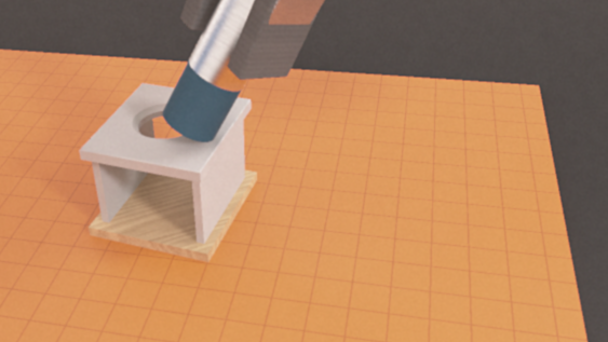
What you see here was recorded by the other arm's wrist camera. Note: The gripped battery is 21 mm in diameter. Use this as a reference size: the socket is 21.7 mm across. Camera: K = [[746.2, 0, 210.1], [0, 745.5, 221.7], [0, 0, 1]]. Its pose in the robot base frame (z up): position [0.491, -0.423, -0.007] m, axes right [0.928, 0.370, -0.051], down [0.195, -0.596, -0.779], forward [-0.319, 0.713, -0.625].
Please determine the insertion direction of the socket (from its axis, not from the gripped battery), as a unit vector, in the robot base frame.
[0.00, 0.00, -1.00]

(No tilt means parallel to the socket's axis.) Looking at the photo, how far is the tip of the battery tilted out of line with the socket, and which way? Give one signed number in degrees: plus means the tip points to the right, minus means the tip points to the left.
-30°

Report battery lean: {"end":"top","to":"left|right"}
{"end":"top","to":"right"}

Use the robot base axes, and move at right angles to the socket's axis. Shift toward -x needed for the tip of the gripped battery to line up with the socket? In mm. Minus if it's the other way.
+13.1

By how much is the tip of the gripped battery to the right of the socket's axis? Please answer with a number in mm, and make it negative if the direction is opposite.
+8.1

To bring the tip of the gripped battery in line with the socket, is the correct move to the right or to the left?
left

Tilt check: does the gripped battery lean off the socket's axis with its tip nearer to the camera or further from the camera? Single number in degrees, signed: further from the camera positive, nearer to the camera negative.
-1

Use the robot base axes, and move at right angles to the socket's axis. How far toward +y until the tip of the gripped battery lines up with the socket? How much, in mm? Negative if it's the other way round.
+8.1

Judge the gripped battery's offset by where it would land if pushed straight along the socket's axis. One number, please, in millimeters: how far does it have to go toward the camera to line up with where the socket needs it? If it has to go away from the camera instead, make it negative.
-13.1 mm

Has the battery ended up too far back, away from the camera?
No

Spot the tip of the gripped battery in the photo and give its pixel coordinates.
x=188, y=125

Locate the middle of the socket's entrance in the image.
x=165, y=120

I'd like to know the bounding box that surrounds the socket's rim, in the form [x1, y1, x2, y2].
[137, 106, 194, 135]

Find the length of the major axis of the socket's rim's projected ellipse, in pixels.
57 px

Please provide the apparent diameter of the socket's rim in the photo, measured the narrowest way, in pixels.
29 px

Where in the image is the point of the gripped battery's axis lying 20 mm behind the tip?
x=213, y=78

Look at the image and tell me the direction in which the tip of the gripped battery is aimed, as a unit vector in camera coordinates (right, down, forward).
[-0.44, 0.73, 0.51]

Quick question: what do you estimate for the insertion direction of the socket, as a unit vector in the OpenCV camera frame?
[0.05, 0.78, 0.62]

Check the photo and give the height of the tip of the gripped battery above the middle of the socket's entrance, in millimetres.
5.1 mm

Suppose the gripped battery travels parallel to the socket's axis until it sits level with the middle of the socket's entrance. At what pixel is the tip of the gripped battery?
x=189, y=136
